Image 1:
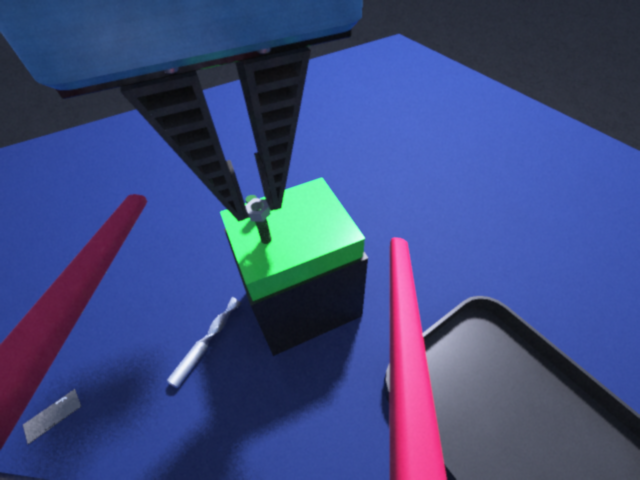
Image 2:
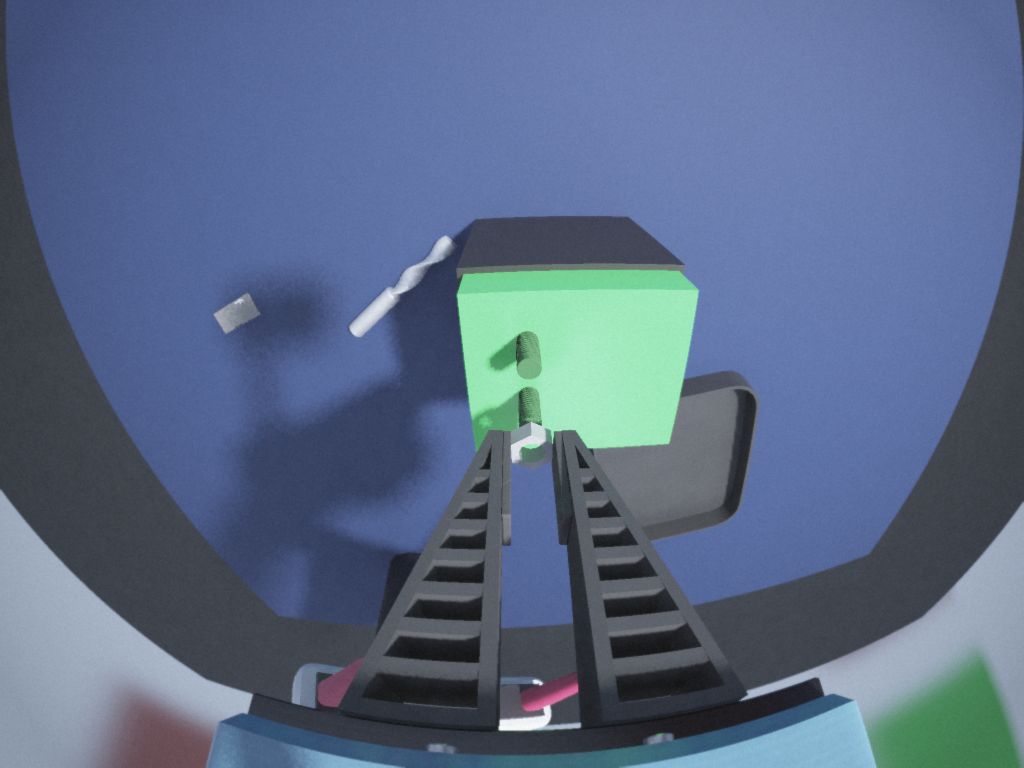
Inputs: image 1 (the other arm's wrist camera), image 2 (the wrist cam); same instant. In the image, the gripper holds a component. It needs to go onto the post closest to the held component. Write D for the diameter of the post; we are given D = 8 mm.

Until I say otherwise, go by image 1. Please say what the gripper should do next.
It's lined up and straight, so slide it straight on.
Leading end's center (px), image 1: (259, 214)
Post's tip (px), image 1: (261, 220)
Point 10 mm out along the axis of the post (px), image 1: (258, 209)
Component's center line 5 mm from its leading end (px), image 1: (257, 208)
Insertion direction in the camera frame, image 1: [0.05, 0.63, 0.77]
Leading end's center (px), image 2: (531, 438)
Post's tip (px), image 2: (530, 427)
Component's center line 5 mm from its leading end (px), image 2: (531, 449)
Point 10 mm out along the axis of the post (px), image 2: (531, 447)
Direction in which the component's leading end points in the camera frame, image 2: [0.00, -0.56, 0.83]
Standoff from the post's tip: 6 mm
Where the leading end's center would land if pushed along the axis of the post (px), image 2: (530, 427)
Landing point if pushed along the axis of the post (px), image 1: (261, 220)

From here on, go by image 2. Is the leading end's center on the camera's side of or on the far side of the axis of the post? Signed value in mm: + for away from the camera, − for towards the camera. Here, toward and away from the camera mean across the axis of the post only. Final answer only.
0
